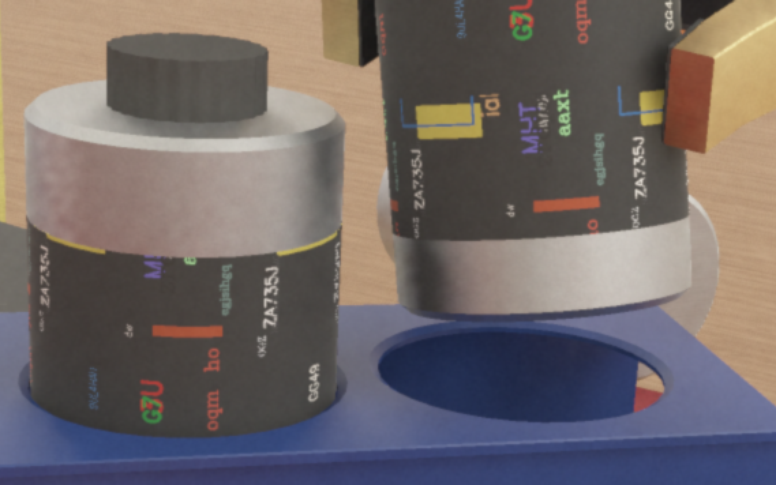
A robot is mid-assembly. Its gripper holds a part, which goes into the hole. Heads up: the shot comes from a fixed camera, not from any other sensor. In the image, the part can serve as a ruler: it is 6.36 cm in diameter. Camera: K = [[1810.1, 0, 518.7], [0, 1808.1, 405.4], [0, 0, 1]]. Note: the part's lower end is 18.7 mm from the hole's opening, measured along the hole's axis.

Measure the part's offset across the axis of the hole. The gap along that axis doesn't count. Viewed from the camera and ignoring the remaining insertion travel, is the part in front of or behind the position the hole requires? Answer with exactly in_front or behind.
in_front

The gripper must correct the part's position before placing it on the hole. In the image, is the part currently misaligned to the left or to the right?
To the right

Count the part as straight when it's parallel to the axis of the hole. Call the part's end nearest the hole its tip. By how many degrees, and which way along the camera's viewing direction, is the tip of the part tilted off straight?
9° toward the camera

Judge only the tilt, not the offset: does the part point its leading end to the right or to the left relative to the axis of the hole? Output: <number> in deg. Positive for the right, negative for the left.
8

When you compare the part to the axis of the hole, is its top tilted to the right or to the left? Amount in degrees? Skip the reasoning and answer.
Left, 8°
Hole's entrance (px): (521, 367)
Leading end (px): (545, 299)
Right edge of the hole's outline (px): (665, 378)
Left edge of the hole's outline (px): (378, 356)
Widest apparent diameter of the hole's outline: 287 px
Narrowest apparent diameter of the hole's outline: 94 px
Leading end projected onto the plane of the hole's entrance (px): (538, 380)
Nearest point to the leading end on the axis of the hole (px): (527, 287)
